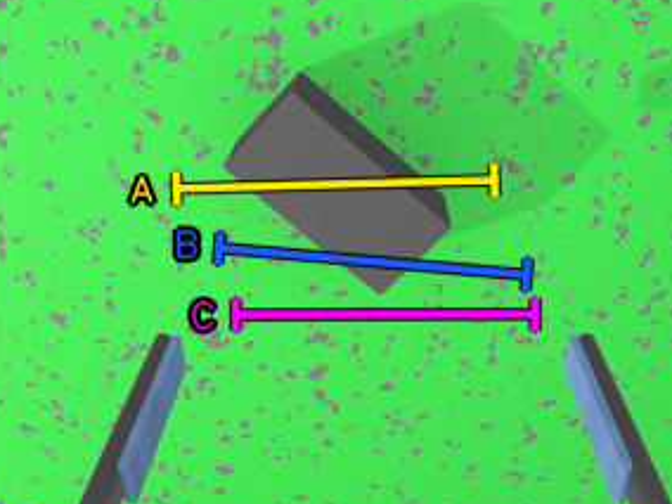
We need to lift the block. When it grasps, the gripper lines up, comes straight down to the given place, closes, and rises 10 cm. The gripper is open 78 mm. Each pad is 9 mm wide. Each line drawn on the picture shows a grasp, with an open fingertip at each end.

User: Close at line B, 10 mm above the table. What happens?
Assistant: A finger catches its edge, and pushes it aside.
